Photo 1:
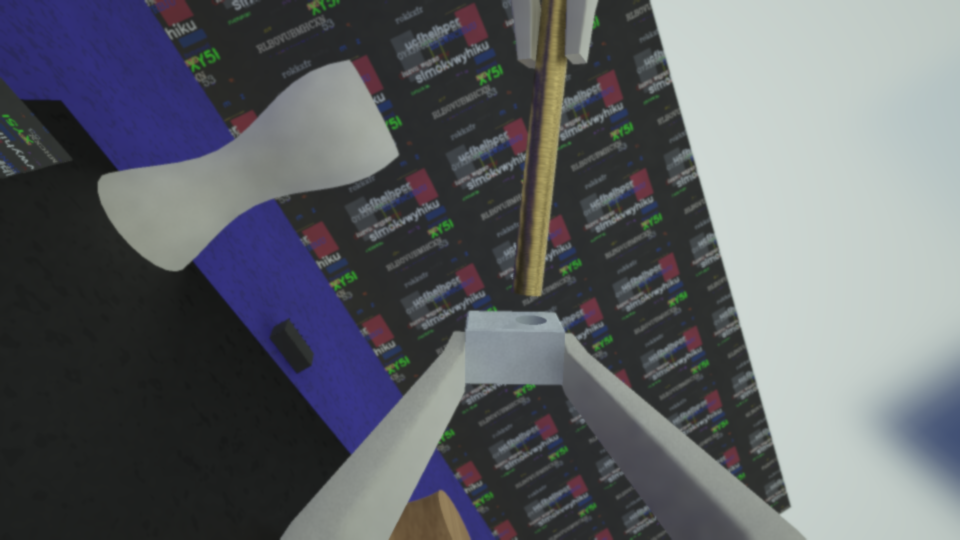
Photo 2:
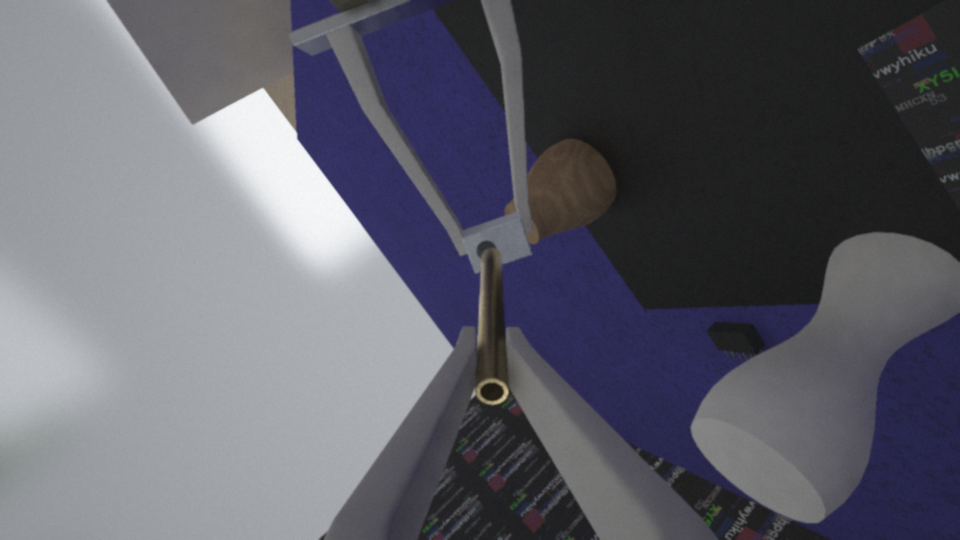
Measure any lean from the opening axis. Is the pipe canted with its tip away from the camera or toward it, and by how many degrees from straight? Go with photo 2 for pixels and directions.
Tip toward the camera, 8°

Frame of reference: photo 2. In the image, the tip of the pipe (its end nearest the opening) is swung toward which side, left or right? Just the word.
right

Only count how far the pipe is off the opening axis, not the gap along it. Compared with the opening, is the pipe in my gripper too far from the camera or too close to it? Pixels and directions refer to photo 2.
It's too far from the camera.

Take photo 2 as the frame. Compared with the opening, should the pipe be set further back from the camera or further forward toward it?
Further forward

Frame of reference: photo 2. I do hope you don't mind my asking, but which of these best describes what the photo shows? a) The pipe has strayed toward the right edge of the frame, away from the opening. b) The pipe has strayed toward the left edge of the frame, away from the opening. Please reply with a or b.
a

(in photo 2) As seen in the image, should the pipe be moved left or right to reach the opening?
Left
